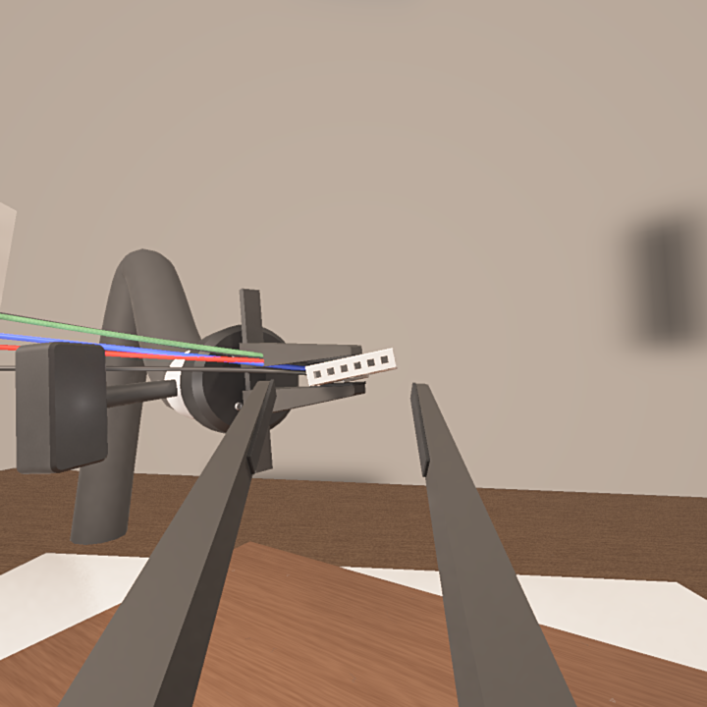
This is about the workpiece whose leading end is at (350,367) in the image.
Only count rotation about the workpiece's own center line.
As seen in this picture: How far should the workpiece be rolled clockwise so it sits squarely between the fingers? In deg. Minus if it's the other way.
7
